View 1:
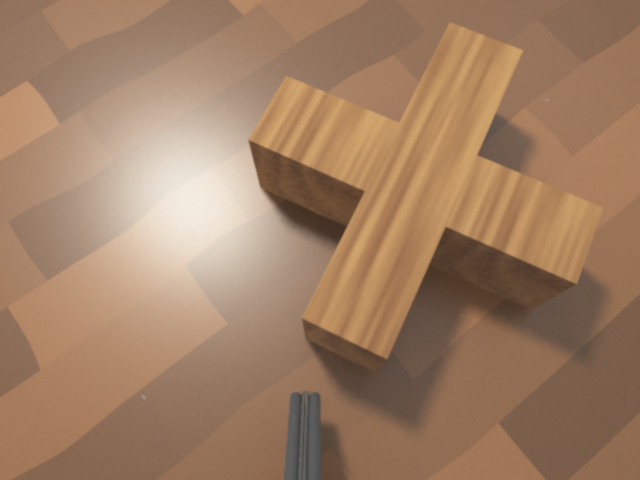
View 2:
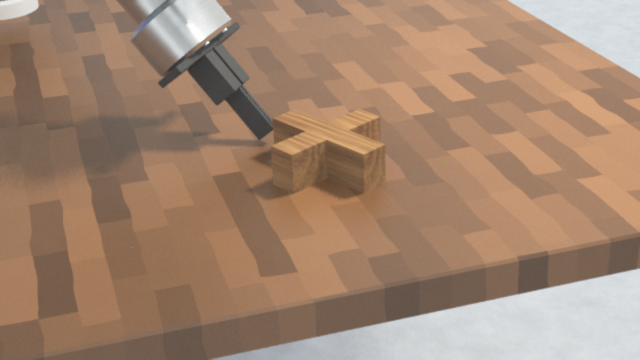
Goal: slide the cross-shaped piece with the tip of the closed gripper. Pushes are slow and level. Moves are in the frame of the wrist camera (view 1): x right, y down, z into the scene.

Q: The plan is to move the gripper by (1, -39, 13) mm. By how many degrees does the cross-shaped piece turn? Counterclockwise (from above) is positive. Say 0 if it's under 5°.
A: -16

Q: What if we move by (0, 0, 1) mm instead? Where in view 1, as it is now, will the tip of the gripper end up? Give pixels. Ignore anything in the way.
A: (305, 418)

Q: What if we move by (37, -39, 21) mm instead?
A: (426, 274)
